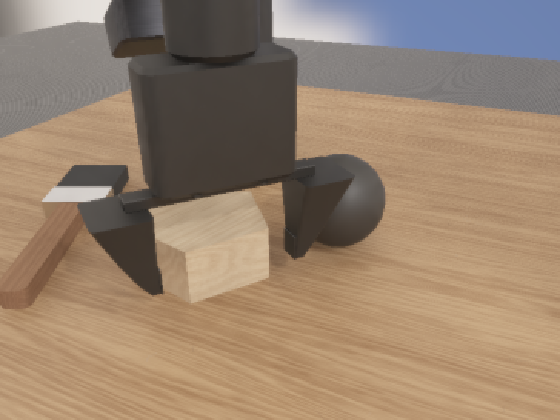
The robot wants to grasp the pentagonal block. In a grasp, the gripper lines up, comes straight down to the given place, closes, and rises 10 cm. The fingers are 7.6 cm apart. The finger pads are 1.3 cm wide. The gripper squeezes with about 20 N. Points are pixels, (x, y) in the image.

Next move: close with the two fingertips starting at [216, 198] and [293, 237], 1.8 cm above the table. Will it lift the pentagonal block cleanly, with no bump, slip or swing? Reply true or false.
false
